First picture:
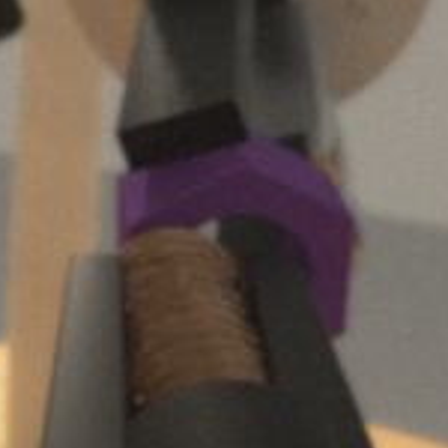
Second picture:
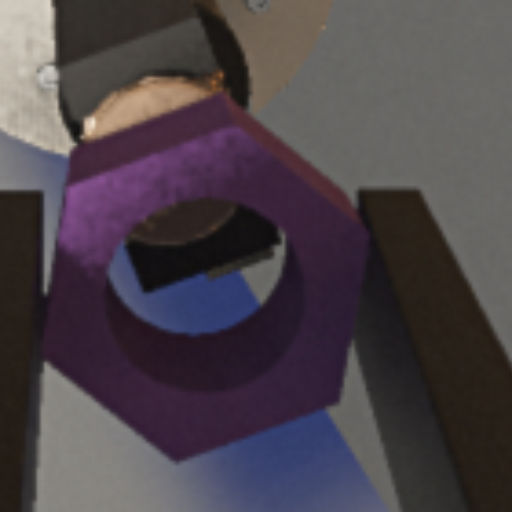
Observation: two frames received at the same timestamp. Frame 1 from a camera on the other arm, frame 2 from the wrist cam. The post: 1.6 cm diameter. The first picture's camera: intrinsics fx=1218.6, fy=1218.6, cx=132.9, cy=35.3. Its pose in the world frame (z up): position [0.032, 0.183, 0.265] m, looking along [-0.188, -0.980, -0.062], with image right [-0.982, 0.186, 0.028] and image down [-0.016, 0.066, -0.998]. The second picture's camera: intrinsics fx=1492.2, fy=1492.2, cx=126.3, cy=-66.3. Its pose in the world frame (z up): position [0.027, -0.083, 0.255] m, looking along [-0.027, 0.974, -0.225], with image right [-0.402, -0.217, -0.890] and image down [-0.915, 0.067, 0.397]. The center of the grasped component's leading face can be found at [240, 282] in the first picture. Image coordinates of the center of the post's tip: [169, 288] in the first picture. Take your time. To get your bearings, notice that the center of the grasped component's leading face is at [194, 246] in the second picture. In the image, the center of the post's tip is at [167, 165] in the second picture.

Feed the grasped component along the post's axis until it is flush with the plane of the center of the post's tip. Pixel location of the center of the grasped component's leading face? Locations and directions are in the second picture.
[194, 245]
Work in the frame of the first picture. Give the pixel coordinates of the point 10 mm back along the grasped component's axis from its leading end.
[224, 240]
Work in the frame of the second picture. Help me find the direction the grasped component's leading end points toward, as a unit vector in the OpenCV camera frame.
[-0.02, -0.10, 0.99]
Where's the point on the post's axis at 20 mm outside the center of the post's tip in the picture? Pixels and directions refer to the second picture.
[179, 229]
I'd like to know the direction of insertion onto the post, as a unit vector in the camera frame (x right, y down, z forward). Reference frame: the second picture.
[-0.02, -0.10, 0.99]
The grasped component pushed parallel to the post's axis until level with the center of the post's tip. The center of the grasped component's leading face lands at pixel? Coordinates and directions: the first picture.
[240, 282]
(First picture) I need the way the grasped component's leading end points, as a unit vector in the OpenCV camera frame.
[0.10, 0.31, -0.95]
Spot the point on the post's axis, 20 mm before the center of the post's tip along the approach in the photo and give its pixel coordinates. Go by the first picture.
[148, 209]
